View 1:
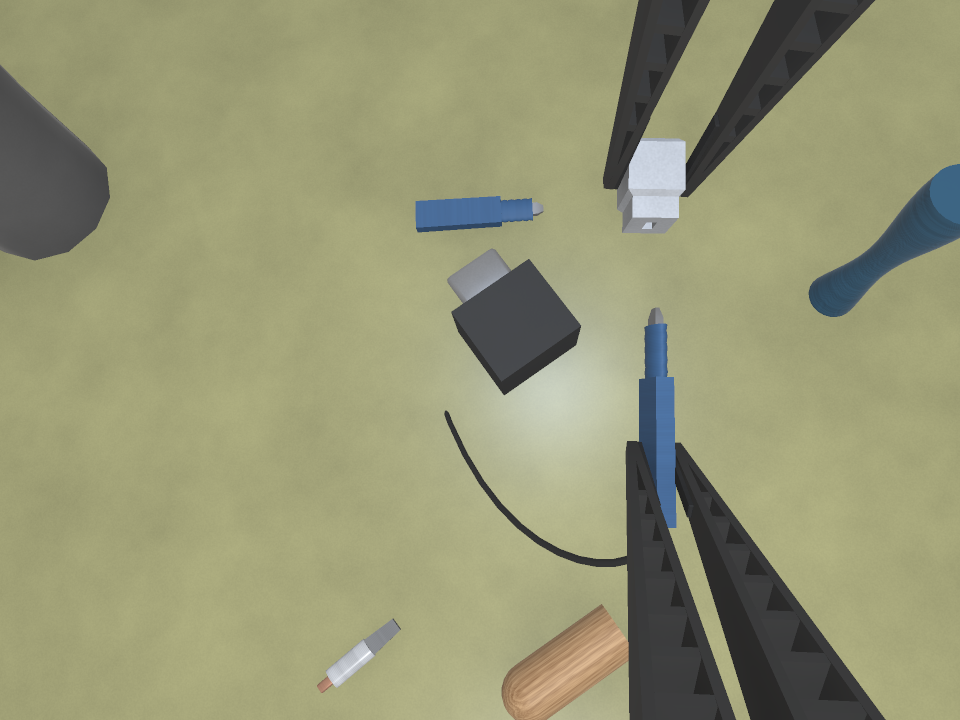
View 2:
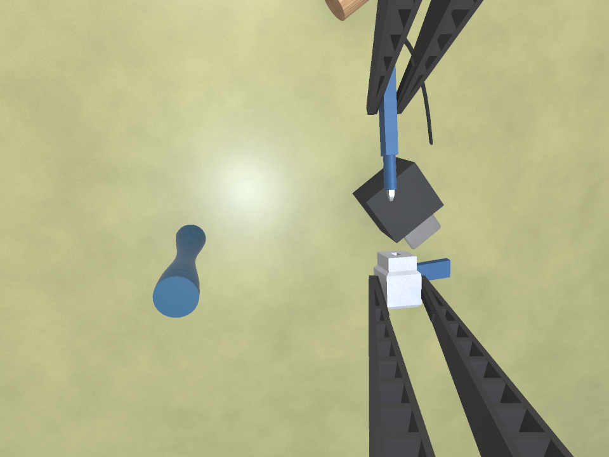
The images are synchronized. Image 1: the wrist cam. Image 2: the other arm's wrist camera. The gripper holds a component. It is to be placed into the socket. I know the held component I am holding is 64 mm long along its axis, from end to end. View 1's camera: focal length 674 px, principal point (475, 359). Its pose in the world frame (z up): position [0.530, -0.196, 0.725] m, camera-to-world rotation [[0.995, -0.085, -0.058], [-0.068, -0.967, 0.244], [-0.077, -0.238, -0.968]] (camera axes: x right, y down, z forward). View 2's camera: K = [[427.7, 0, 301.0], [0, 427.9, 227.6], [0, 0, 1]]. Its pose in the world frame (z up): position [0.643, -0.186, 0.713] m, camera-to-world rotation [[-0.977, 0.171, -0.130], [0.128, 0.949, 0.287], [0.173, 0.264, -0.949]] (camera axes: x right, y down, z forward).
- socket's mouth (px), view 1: (649, 225)
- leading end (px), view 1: (655, 308)
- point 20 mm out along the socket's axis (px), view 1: (648, 290)
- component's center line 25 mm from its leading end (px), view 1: (656, 391)
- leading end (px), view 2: (390, 200)
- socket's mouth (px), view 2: (396, 254)
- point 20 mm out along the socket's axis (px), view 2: (395, 212)
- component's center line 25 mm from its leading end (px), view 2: (388, 146)
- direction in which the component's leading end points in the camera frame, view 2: [0.06, 0.99, 0.12]
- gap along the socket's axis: 25 mm
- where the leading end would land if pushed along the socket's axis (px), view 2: (392, 254)
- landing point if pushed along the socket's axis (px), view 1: (656, 225)
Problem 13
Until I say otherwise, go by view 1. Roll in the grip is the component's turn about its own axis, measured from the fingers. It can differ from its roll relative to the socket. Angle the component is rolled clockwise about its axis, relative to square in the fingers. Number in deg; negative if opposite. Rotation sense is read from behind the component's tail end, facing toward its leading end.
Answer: 8
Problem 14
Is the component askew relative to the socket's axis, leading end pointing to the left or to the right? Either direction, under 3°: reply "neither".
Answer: neither
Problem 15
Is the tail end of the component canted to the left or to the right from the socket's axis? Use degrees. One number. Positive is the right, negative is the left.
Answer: 1
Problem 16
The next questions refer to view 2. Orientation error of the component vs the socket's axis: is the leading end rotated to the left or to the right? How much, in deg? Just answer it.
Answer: 1° right
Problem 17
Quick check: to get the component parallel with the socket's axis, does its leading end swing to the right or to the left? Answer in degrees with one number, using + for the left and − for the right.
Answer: 1
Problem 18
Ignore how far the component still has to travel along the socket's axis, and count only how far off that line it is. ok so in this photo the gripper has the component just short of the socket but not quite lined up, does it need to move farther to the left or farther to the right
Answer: farther to the right
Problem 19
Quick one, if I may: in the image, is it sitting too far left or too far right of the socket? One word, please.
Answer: left
